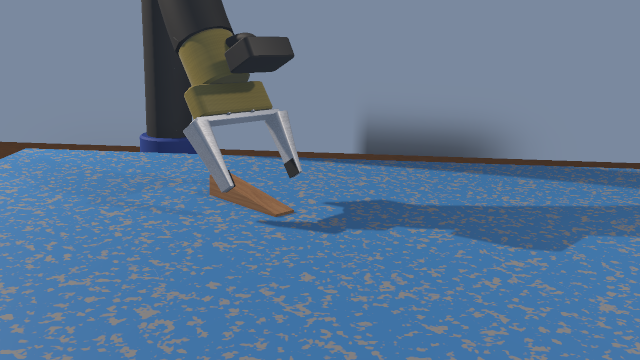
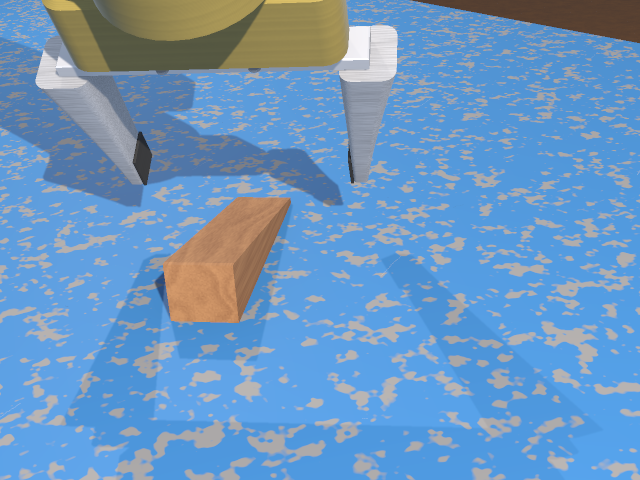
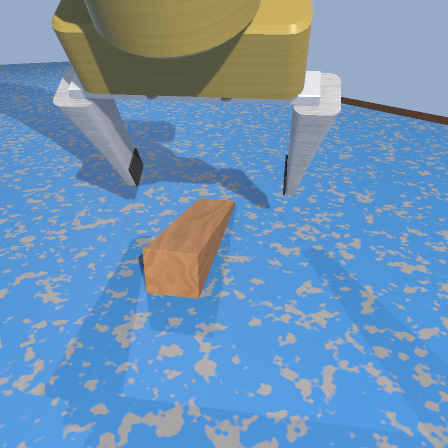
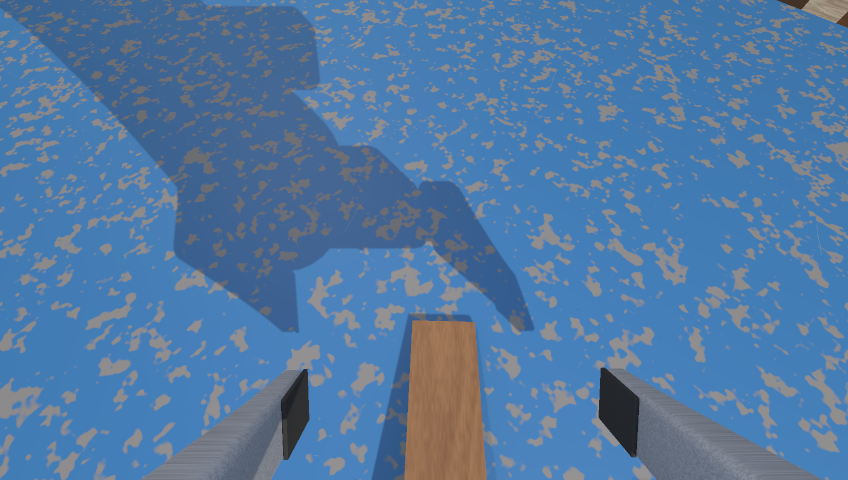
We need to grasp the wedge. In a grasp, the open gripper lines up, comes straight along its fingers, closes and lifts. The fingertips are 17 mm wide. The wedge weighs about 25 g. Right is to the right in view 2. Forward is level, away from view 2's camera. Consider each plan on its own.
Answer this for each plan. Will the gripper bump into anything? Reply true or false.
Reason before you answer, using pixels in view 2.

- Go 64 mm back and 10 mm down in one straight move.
Path of the gripper's tip: (249, 169) to (239, 253)
Height above the table: 30 mm to 20 mm
Nothing is in the way.
Answer: false

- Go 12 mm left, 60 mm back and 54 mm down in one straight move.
Path of the gripper's tip: (249, 169) to (220, 345)
Height above the table: 30 mm to -24 mm
After 38 mm, a finger hits the table at (129, 265).
Answer: true

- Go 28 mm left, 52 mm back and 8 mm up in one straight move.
Path of the gripper's tip: (249, 169) to (166, 202)
Height above the table: 30 mm to 37 mm
Nothing is in the way.
Answer: false

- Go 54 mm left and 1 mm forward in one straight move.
Path of the gripper's tip: (249, 169) to (129, 174)
Height above the table: 30 mm to 30 mm
Nothing is in the way.
Answer: false
